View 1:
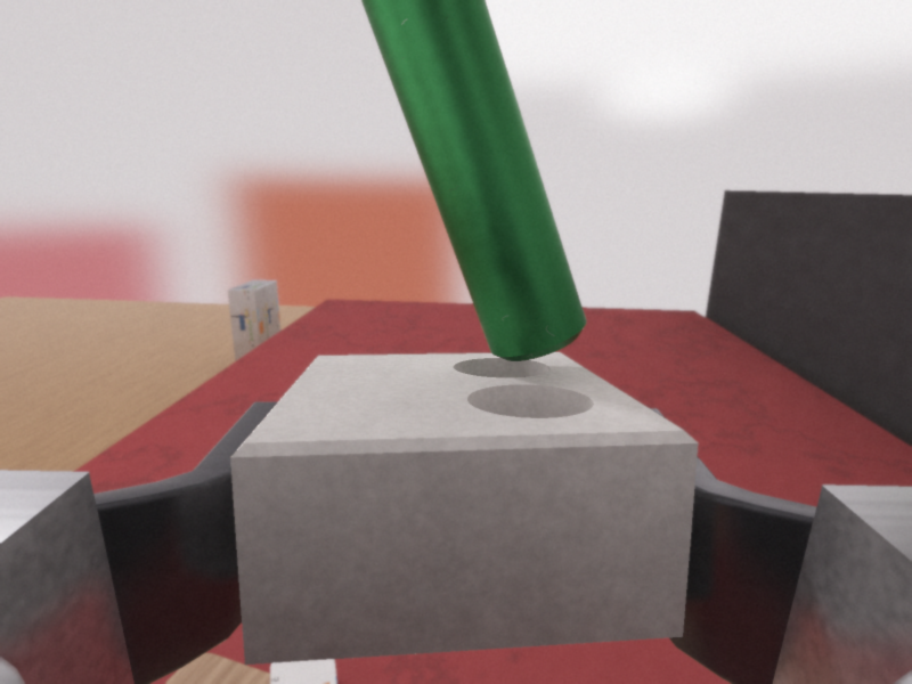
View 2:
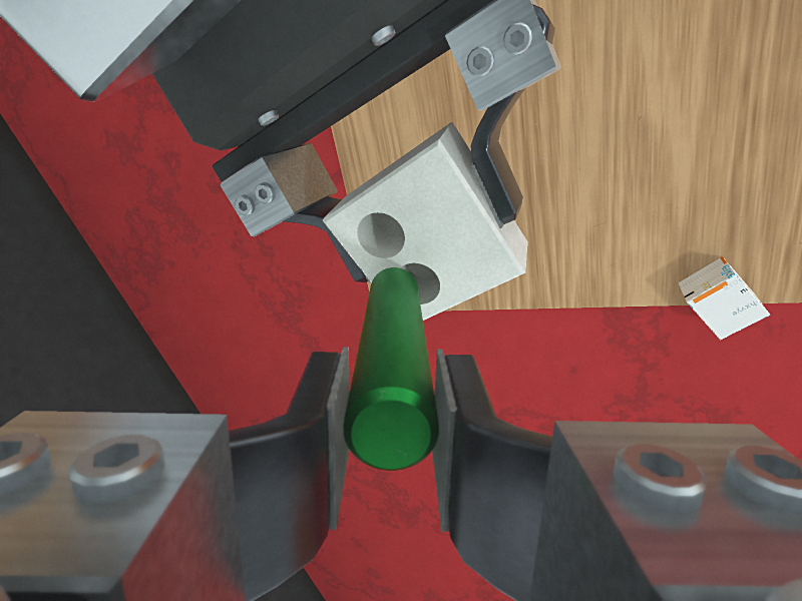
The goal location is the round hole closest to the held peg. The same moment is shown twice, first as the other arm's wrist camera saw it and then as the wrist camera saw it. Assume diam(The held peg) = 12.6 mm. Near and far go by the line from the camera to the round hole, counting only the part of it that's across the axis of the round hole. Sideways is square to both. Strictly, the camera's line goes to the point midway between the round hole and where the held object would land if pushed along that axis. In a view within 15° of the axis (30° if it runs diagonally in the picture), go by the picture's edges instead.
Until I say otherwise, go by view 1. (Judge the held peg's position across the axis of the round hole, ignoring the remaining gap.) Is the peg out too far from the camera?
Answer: No

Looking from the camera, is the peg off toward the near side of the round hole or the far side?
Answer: Near side

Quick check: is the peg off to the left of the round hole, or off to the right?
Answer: It's off to the right.

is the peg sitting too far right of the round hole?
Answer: yes

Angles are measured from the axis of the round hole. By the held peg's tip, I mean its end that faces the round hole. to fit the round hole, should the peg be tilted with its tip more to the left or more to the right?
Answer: left

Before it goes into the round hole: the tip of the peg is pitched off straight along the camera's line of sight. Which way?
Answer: Away from the lens

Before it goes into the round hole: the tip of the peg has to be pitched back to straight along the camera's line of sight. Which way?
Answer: Toward the lens
